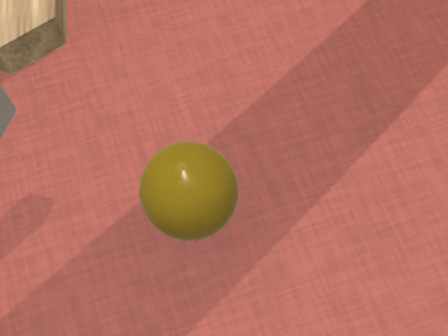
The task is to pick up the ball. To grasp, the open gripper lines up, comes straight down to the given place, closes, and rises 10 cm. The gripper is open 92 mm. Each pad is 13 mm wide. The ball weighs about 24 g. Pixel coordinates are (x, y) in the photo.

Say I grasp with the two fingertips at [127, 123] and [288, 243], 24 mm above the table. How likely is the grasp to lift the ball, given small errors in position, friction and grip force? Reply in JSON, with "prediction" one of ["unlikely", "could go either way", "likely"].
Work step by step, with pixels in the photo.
Way in: clear.
The fingers overlap it by 18 mm from their tips.
Width at the pads: 40 mm
Once gripped, the pads press on it about 15° from head-on.
Weight: about 24 g
Center of mass: [189, 191], 7 mm horizontally from the middle of where it's gripped
The pads can hold that.
Answer: {"prediction": "likely"}
